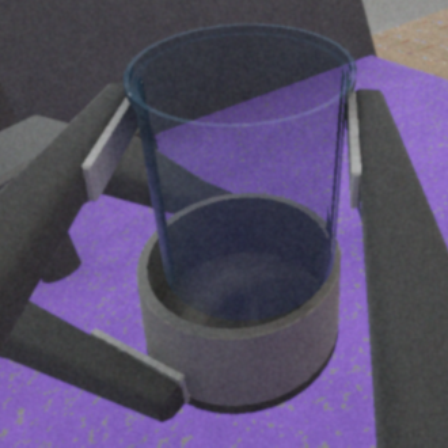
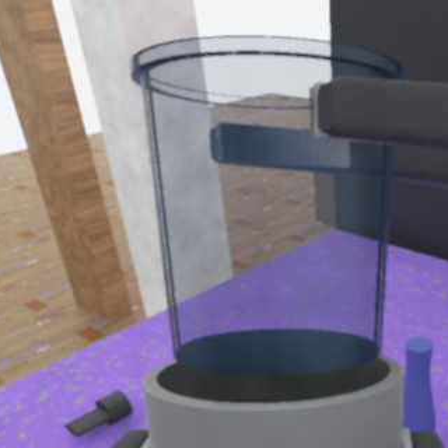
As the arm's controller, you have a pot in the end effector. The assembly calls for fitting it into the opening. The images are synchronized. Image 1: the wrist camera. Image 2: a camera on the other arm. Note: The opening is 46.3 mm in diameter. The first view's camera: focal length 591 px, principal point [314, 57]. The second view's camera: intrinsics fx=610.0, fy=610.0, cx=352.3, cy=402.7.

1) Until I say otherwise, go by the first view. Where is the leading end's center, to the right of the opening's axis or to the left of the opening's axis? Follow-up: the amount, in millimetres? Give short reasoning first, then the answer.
Leading end at [250, 250], opening at [240, 253]
Gap along the axis ≈ 3.1 mm
Pushed straight in, it lands at [250, 260]
Its miss has a component of 10.0 px to the right
Scale that way ≈ 3.99 px/mm
Offset = 10.0 / 3.99 = 2.5 mm
So: right, 2.5 mm

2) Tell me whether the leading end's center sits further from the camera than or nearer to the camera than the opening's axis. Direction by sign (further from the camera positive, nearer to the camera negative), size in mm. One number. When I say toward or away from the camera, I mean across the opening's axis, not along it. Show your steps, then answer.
The first view: leading end at [250, 250], opening at [240, 253]
The second view: leading end at [279, 350], opening at [275, 369]
Let g be the gap along the axis, d the offset away from the first view's camera, and s the offset to the right in the first view
s ≈ 2.5 mm
In the first view it looks 0.6 mm out along the axis: 0.74 g + 0.67 d - 0.01 s = 0.6
In the second view it looks 3.9 mm out along the axis: 0.97 g - 0.13 d + 0.21 s = 3.9
Solving: g = 3.1 mm, d = -2.5 mm
So: -2.5
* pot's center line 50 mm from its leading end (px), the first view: [242, 70]
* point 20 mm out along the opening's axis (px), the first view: [237, 189]
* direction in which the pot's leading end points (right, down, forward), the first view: [-0.01, 0.91, 0.42]
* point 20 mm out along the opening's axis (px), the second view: [270, 268]
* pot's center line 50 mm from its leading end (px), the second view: [271, 80]
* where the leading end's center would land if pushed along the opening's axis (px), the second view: [280, 365]

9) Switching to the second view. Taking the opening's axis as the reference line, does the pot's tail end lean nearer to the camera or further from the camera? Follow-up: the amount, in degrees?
further, 1°

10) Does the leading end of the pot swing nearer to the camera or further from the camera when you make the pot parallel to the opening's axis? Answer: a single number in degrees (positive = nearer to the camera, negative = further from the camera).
-1
